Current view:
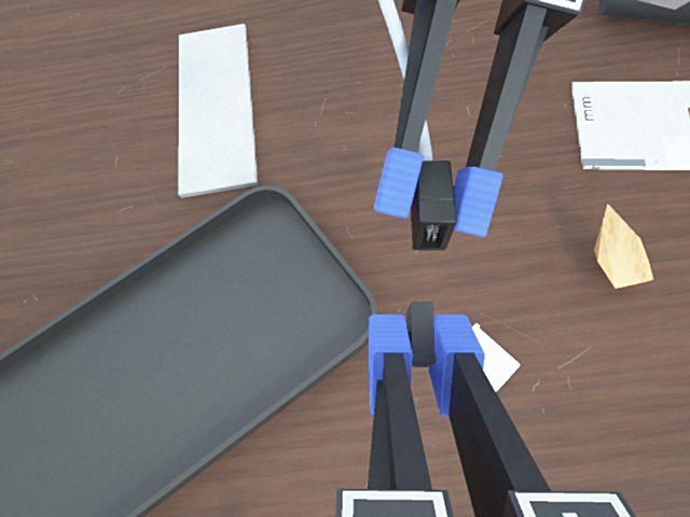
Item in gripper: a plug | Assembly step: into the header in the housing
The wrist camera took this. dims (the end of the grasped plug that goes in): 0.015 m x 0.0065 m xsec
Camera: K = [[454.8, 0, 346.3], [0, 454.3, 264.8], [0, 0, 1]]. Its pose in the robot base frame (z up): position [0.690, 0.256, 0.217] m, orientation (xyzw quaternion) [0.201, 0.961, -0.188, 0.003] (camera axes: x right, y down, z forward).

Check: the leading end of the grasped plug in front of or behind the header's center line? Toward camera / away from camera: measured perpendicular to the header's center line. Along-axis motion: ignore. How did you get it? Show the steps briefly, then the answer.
Leading end at (419, 306), header at (433, 237)
Gap along the axis ≈ 24.8 mm
Pushed straight in, it lands at (414, 236)
Its miss has a component of 2.2 px toward the viewer
Scale that way ≈ 1.41 px/mm
Offset = 2.2 / 1.41 = 1.6 mm
So: In front
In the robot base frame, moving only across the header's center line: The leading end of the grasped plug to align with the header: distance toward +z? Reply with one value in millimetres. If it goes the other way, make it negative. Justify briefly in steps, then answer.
Move to the right ≈ 6.1 mm, along [-0.92, 0.38, 0.10]
Move away from the viewer ≈ 1.6 mm, along [-0.07, 0.10, -0.99]
z: 6.1 × 0.1 + 1.6 × -0.99 = -1.0 mm
So: -1.0
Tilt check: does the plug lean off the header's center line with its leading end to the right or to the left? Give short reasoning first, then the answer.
Leading end at (419, 306)
10 mm back along its center line: (419, 339)
If it were straight, that would be at (421, 338)
The difference has a component of 1.6 px to the left
At about 3.34 px/mm, that's 1.6 / 3.34 = 0.5 mm
Its rear end leans asin(0.5 / 10) = 3° that way, so its leading end points to the right
So: Right
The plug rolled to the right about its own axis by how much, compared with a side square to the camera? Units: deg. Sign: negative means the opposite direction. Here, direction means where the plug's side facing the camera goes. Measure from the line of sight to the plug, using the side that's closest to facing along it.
8
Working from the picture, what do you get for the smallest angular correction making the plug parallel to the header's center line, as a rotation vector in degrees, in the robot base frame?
[6, -3, 2]
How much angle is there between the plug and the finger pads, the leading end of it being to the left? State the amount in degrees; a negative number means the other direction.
-2
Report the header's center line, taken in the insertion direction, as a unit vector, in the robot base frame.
[-0.39, -0.92, -0.07]
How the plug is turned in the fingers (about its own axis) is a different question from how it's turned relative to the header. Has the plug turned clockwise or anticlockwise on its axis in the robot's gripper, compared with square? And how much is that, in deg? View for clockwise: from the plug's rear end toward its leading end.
0°
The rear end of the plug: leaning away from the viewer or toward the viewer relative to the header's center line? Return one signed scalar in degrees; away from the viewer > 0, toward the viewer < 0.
7
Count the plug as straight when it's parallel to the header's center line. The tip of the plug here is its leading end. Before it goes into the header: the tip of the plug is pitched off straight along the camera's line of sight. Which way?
Toward the lens
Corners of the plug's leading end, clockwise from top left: (411, 300), (433, 301), (426, 312), (406, 311)
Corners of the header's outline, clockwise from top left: (426, 225), (448, 225), (440, 247), (420, 247)
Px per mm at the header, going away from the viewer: 1.4
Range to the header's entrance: 15.5 cm
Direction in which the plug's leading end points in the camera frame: [0.04, -0.95, 0.31]
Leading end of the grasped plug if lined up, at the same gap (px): (439, 307)
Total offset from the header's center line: 6.3 mm
